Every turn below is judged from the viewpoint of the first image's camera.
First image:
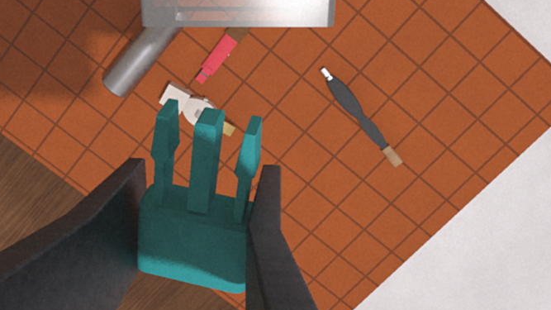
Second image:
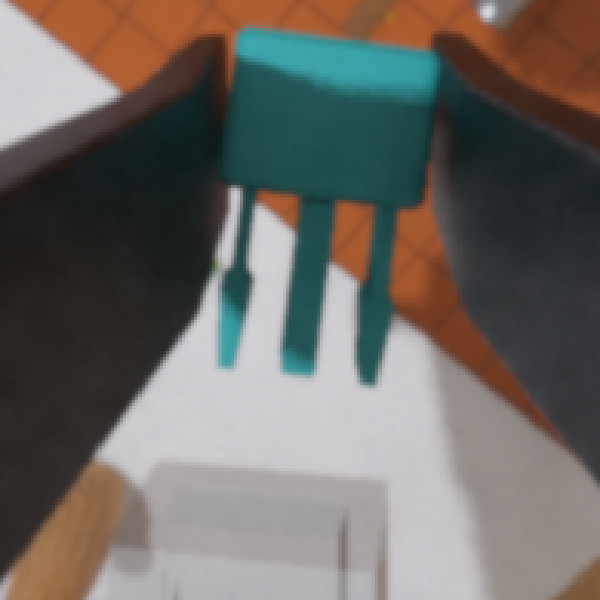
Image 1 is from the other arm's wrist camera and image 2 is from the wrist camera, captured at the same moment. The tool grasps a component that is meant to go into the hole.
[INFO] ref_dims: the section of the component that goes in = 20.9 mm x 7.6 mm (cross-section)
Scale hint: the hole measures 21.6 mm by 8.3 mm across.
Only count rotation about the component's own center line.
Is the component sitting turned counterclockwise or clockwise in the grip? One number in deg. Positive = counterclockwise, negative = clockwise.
-3.7
